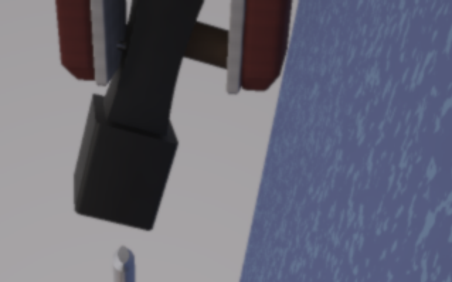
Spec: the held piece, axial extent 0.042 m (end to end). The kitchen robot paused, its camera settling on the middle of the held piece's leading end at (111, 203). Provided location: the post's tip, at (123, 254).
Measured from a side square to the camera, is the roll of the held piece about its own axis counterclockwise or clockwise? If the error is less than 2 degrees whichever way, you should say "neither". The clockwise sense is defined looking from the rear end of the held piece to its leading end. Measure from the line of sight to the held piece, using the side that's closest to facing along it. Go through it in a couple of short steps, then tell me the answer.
Across its leading end, its midline runs from (73, 194) to (148, 212)
Square to the camera, that would run from (73, 192) to (148, 214)
So it's rolled about 8° counterclockwise
Answer: Counterclockwise
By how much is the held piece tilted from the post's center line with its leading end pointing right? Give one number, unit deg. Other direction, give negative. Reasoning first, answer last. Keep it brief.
Leading end at (111, 203)
20 mm back along its center line: (154, 40)
If it were straight, that would be at (102, 38)
The difference has a component of 52.4 px right
At about 8.71 px/mm, that's 52.4 / 8.71 = 6.0 mm
Its rear end leans asin(6.0 / 20) = 17° that way, so its leading end points left
Answer: -17
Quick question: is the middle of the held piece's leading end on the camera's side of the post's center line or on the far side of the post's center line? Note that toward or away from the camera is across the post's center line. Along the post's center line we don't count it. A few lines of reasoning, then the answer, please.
Leading end at (111, 203), post at (123, 254)
Gap along the axis ≈ 7.1 mm
Pushed straight on, it lands at (113, 252)
Its miss has a component of 2.2 px away from the camera
Scale that way ≈ 3.68 px/mm
Offset = 2.2 / 3.68 = 0.6 mm
Answer: Far side
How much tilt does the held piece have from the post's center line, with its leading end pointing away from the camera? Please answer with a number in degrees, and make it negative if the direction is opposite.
-6
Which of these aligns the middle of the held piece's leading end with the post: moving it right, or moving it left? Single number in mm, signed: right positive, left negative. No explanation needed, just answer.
1.3
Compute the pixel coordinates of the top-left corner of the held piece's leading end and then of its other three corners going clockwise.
(72, 176), (144, 194), (152, 233), (73, 214)
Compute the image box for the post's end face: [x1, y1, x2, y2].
[117, 245, 128, 263]
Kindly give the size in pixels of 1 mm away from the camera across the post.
3.7
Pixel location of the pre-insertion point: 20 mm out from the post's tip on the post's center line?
(116, 104)
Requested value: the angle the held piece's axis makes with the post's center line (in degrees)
18
